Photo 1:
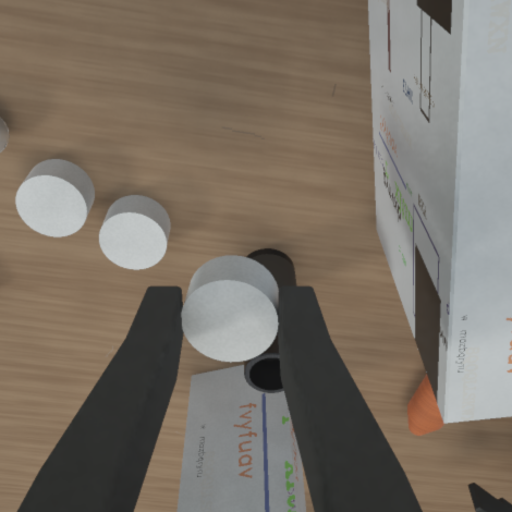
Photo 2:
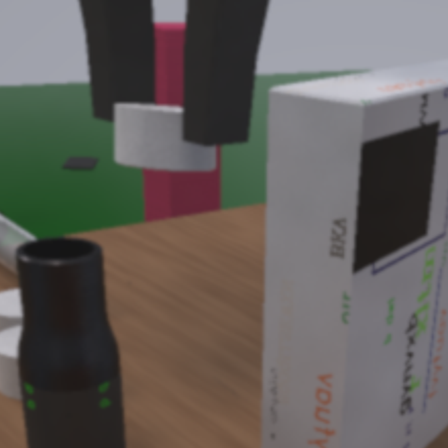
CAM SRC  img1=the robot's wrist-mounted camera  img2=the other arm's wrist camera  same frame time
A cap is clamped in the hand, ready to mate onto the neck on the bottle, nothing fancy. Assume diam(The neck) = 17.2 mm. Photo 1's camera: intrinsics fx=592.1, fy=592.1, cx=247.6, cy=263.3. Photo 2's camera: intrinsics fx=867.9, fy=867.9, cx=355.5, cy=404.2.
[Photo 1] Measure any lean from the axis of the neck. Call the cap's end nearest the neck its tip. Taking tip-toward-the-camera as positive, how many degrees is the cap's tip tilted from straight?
-7 degrees
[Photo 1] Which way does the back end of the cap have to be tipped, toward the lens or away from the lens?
Away from the lens
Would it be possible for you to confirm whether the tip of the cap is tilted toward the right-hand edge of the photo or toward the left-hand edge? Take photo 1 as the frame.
It is tilted toward the right-hand edge.
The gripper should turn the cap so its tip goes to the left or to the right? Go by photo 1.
So the tip goes to the left.
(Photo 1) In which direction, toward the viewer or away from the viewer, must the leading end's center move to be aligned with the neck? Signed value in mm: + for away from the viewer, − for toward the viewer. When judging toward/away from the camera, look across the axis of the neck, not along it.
38.6
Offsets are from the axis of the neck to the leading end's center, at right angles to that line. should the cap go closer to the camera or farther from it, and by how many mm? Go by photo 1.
farther from the camera, 38.6 mm
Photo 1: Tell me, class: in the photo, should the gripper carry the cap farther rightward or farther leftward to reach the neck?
It should carry it farther rightward.
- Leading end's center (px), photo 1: (233, 294)
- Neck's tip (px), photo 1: (272, 374)
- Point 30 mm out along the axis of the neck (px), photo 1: (276, 455)
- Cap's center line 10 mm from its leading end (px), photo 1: (230, 316)
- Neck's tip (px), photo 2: (59, 248)
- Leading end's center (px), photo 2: (165, 165)
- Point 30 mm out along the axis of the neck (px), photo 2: (44, 95)
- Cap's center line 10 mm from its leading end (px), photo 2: (166, 121)
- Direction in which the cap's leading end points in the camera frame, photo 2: [-0.09, 0.93, 0.35]
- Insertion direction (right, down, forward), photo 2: [-0.07, 0.88, 0.47]
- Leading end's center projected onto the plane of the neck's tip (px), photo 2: (167, 206)
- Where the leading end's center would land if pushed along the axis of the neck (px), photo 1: (234, 272)
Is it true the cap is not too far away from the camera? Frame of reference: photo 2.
No
